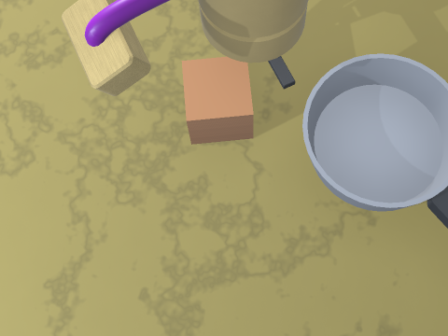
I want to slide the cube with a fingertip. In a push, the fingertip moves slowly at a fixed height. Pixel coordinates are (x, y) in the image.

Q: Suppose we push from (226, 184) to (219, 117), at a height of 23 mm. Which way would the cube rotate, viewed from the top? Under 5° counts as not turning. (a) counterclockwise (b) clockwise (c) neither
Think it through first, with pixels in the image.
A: In the image, it goes mostly up.
The center of mass is at (218, 100).
The push's line passes through the center of mass.
Pushing up, through the center of mass, slides it with almost no turn.
Answer: c
